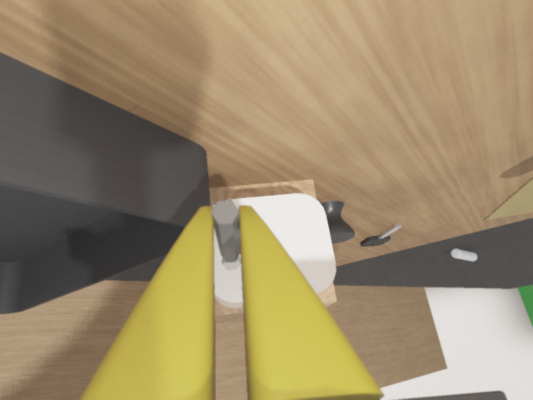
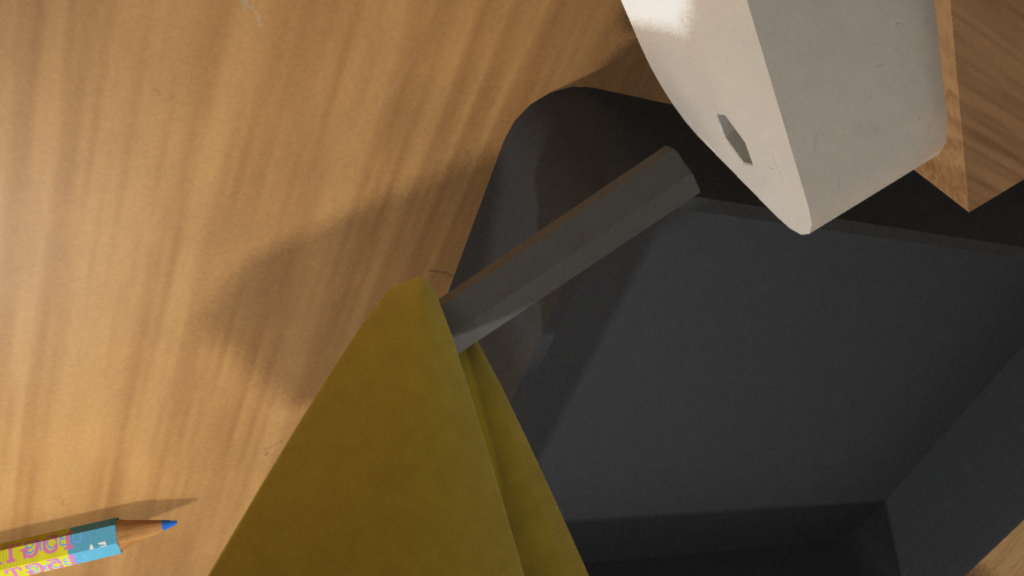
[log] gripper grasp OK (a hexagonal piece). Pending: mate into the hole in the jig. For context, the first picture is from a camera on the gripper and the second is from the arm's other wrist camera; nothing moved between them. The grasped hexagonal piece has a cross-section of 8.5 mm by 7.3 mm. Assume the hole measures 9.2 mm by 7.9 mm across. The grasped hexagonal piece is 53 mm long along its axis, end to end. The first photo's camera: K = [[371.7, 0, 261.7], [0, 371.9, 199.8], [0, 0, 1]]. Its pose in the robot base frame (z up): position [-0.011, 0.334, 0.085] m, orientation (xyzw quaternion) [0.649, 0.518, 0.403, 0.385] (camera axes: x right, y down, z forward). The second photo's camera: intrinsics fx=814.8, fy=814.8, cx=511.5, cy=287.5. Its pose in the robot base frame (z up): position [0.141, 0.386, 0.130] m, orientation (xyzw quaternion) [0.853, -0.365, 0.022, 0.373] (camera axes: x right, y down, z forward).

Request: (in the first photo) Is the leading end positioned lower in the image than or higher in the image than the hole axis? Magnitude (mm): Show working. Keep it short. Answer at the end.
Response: Leading end at (230, 254), hole at (231, 260)
Gap along the axis ≈ 7.7 mm
Pushed straight in, it lands at (230, 258)
Its miss has a component of 2.0 px up in the image
Scale that way ≈ 2.2 px/mm
Offset = 2.0 / 2.2 = 0.9 mm
So: higher, 0.9 mm
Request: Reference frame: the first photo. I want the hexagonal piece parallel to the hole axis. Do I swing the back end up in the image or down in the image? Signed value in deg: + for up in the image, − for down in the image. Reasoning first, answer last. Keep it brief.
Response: Leading end at (230, 254)
50 mm back along its center line: (225, 215)
If it were straight, that would be at (228, 212)
The difference has a component of 3.2 px down in the image
At about 3.08 px/mm, that's 3.2 / 3.08 = 1.0 mm
Its back end leans asin(1.0 / 50) = 1° that way, so its leading end points up in the image
So: 1
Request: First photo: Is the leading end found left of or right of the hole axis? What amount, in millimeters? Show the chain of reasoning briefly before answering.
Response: Leading end at (230, 254), hole at (231, 260)
Gap along the axis ≈ 7.7 mm
Pushed straight in, it lands at (230, 258)
Its miss has a component of 0.9 px left
Scale that way ≈ 2.24 px/mm
Offset = 0.9 / 2.24 = 0.4 mm
So: left, 0.4 mm
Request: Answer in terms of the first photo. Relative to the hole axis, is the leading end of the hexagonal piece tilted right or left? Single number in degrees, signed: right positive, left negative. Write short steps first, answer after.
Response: Leading end at (230, 254)
50 mm back along its center line: (225, 215)
If it were straight, that would be at (228, 212)
The difference has a component of 3.1 px left
At about 3.3 px/mm, that's 3.1 / 3.3 = 0.9 mm
Its back end leans asin(0.9 / 50) = 1° that way, so its leading end points right
So: 1
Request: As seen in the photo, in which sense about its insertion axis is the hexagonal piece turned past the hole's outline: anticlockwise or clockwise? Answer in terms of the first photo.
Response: clockwise
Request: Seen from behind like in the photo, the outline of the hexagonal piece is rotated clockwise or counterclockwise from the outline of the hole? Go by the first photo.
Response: clockwise
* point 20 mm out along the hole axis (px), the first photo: (231, 248)
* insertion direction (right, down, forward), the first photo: [-0.07, 0.39, 0.92]
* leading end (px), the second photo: (683, 168)
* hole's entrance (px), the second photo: (734, 140)
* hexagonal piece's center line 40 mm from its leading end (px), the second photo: (451, 324)
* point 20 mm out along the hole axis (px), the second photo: (611, 217)
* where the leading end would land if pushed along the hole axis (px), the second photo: (731, 138)
